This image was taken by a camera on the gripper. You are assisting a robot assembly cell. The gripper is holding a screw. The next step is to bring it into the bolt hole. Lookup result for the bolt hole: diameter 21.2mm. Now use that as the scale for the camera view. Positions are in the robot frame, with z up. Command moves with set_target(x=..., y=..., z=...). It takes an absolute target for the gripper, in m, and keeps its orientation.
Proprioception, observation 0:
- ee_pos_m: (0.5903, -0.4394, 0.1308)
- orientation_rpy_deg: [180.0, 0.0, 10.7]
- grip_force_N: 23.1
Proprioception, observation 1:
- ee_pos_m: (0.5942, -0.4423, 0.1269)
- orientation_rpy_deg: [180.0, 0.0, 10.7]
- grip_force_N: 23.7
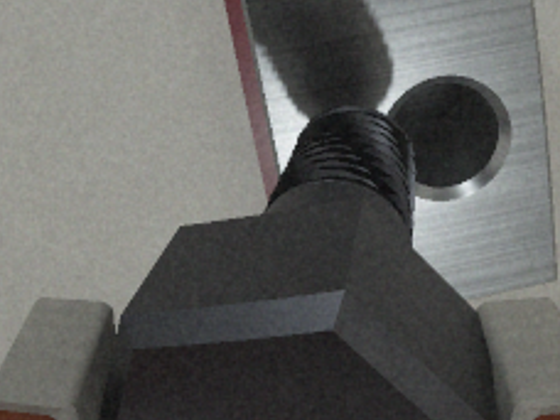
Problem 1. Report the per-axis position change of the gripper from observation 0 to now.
(0.0039, -0.0029, -0.0039)

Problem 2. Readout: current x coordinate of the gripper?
0.5942 m

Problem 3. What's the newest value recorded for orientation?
[180.0, 0.0, 10.7]
